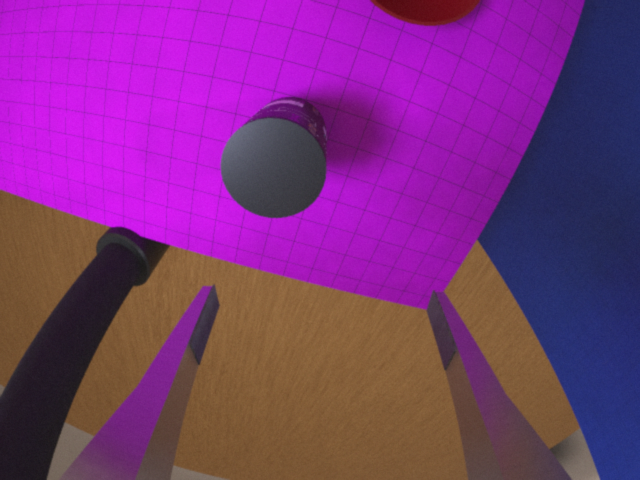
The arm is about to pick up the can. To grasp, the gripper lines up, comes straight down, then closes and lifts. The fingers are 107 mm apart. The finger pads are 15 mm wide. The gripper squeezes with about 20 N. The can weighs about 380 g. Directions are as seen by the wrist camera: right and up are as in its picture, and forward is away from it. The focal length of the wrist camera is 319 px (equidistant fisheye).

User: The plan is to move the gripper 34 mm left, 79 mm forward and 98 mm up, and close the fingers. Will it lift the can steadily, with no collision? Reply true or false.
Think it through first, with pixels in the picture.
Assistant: Open fingertips: (210, 149) and (348, 149)
Their height above the table: 82 mm
Way in: clear.
The fingers overlap it by 28 mm from their tips.
Width at the pads: 73 mm
Once gripped, the pads press on it head-on.
Weight: about 380 g
Center of mass: (282, 148), 8 mm horizontally from the middle of where it's gripped
The pads can hold that.
Answer: true
